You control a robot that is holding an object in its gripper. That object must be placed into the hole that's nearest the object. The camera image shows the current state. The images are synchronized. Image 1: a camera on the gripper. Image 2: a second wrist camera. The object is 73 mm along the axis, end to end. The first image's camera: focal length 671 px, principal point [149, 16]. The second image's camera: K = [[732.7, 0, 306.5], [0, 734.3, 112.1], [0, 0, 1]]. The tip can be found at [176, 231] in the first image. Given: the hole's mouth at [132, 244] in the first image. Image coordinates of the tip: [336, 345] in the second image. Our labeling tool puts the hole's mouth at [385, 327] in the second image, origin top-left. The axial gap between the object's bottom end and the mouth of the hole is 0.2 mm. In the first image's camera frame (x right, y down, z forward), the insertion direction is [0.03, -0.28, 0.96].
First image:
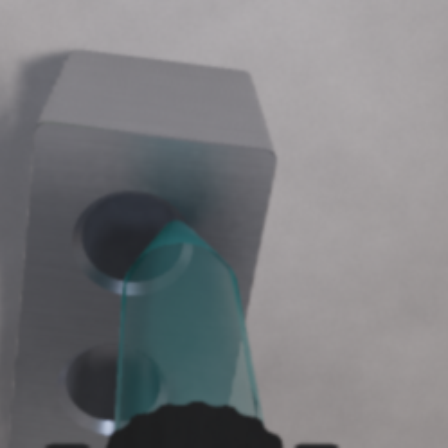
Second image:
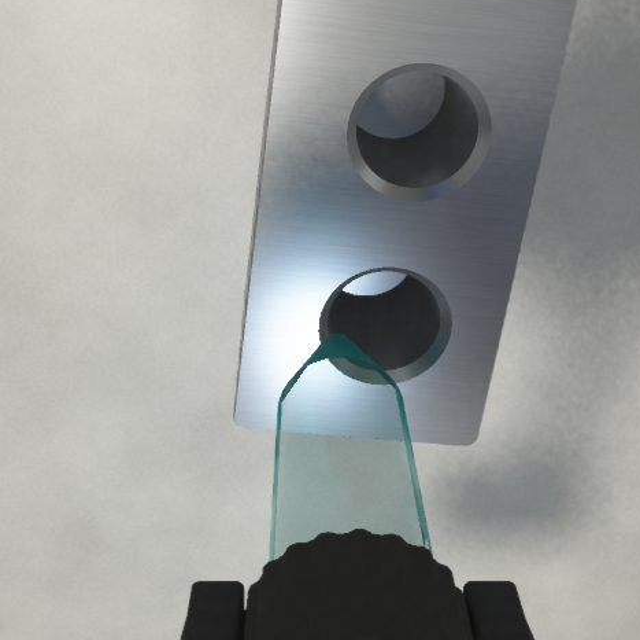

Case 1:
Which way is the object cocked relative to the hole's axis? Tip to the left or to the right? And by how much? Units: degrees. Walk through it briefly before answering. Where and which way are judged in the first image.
Tip at [176, 231]
50 mm back along its center line: [188, 424]
If it were straight, that would be at [178, 423]
The difference has a component of 10.7 px to the right
At about 6.55 px/mm, that's 10.7 / 6.55 = 1.6 mm
Its rear end leans asin(1.6 / 50) = 2° that way, so its tip points to the left
=> left, 2 deg
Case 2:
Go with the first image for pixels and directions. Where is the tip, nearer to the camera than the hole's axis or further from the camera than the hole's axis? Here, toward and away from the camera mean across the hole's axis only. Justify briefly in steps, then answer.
The first image: tip at [176, 231], hole at [132, 244]
The second image: tip at [336, 345], hole at [385, 327]
Let g be the gap along the axis, d the offset away from the first image's camera, and s the offset to the right in the first image
s ≈ 9.8 mm
In the first image it looks -3.6 mm out along the axis: 0.58 g + 0.82 d - 0.04 s = -3.6
In the second image it looks 1.2 mm out along the axis: 0.56 g - 0.8 d - 0.22 s = 1.2
Solving: g = 0.2 mm, d = -4.1 mm
=> nearer
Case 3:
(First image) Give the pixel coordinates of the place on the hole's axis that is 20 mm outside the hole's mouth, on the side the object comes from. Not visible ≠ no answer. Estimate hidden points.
[126, 305]
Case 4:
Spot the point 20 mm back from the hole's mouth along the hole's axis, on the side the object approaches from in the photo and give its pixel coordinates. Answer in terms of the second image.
[400, 391]
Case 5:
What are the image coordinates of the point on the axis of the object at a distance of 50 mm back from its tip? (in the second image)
[350, 555]
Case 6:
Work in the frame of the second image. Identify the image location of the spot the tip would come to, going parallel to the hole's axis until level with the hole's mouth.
[336, 344]
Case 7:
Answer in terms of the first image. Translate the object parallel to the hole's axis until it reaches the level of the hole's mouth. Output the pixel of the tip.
[176, 230]
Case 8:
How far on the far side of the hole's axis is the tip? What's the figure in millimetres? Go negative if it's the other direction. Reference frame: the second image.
2.0
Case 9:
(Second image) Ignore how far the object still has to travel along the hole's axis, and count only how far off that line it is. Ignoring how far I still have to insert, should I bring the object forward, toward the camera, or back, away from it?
I should bring it forward.
